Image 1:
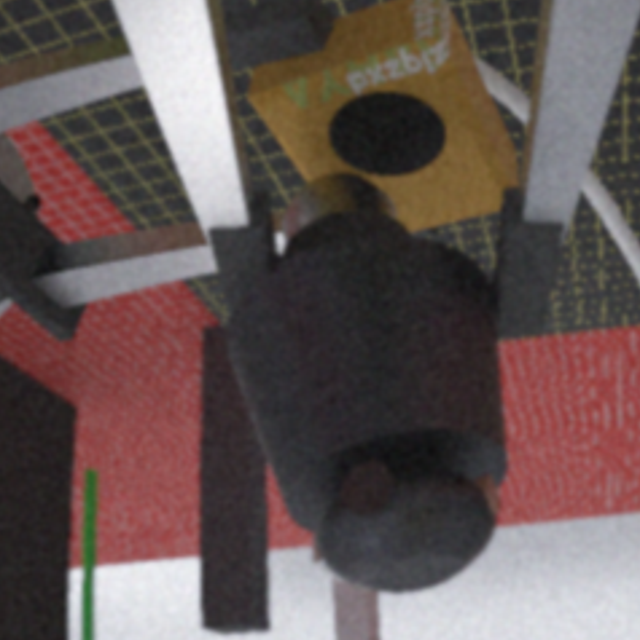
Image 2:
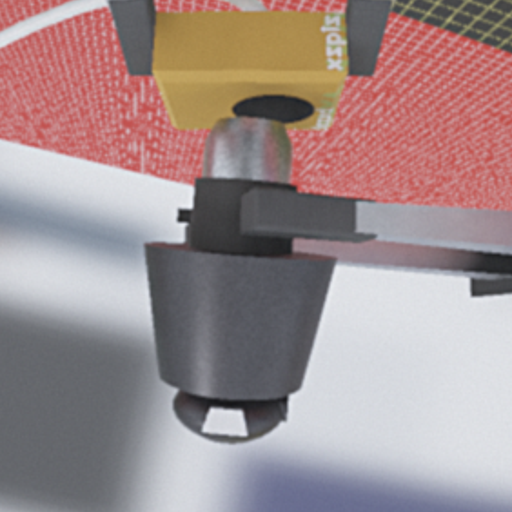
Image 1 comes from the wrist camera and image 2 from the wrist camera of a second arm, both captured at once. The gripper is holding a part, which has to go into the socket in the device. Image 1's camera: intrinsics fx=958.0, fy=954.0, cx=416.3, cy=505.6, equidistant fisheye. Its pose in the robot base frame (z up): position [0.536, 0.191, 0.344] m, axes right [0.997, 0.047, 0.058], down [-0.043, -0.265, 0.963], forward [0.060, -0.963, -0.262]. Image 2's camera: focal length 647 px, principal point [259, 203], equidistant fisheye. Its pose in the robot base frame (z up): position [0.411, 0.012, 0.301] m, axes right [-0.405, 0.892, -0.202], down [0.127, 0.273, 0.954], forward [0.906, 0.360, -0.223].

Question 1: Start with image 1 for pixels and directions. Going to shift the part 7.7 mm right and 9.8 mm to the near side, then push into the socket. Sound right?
No. Tilt the part's rear end 13° left, pivoting on its tip. Then make that move, and slide it straight in.
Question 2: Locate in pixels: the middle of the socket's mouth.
[387, 135]
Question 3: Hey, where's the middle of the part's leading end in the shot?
[335, 203]
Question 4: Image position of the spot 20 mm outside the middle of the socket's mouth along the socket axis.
[382, 221]
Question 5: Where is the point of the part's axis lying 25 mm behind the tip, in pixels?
[360, 316]
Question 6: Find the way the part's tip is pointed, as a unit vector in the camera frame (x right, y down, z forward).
[-0.20, -0.88, 0.43]
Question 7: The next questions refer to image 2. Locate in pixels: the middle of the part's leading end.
[250, 123]
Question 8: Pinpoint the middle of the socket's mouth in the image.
[273, 110]
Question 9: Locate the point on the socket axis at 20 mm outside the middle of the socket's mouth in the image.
[273, 193]
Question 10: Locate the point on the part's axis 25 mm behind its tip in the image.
[241, 239]
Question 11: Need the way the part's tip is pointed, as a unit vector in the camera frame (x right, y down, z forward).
[0.08, -1.00, 0.02]
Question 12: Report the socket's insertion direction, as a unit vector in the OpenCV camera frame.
[0.00, -0.97, 0.23]
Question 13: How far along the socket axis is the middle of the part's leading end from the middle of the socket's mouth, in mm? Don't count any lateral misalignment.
7.4 mm
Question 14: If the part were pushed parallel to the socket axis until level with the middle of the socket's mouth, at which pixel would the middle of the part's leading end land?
[251, 91]
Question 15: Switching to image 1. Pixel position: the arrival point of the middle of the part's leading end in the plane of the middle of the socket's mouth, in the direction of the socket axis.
[338, 173]
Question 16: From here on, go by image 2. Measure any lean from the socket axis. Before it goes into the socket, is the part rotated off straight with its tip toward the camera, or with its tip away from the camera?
It's rotated with its tip toward the camera.
